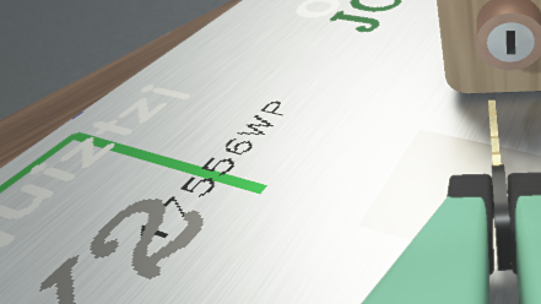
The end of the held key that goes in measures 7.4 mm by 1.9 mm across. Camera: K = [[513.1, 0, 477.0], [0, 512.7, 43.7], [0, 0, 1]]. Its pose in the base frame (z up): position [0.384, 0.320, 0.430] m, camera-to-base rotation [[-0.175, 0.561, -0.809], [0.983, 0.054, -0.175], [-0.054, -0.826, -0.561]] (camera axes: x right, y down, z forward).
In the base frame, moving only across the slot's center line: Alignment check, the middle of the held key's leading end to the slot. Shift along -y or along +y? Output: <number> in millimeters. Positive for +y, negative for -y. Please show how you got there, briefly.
Move right ≈ 6.3 mm, along [-0.17, 0.99, 0.01]
Move farther from the camera ≈ -13.1 mm, along [0.00, 0.01, -1.00]
y: 6.3 × 0.99 + -13.1 × 0.01 = 6.1 mm
Answer: 6.1

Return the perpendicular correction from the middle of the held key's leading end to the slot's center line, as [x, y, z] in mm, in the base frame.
[-1.0, 6.0, 13.2]

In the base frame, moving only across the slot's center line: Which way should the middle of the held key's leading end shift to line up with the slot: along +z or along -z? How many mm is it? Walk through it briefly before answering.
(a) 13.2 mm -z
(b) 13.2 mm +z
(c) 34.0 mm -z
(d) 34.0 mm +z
Move right ≈ 6.3 mm, along [-0.17, 0.99, 0.01]
Move farther from the camera ≈ -13.1 mm, along [0.00, 0.01, -1.00]
z: 6.3 × 0.01 + -13.1 × -1.0 = 13.2 mm
Answer: b

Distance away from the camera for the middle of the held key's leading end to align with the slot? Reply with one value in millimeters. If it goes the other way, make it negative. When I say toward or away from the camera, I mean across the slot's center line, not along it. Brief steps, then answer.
Tip at [491, 102], slot at [510, 42]
Gap along the axis ≈ 10.4 mm
Pushed straight in, it lands at [491, 80]
Its miss has a component of 36.3 px farther from the camera
Scale that way ≈ 2.77 px/mm
Offset = 36.3 / 2.77 = 13.1 mm
Answer: -13.1

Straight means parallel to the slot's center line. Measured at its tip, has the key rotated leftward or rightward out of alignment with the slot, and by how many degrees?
Leftward, 2°

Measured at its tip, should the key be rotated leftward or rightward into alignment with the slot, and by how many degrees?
Rightward, 2°

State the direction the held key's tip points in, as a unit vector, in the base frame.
[-0.98, -0.20, 0.00]

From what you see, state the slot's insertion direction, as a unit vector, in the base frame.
[-0.99, -0.17, 0.00]
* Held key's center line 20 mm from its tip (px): [495, 155]
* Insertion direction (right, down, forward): [0.01, -0.56, 0.83]
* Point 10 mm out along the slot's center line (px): [512, 63]
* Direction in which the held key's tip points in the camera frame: [-0.03, -0.56, 0.83]
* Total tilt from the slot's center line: 2 degrees
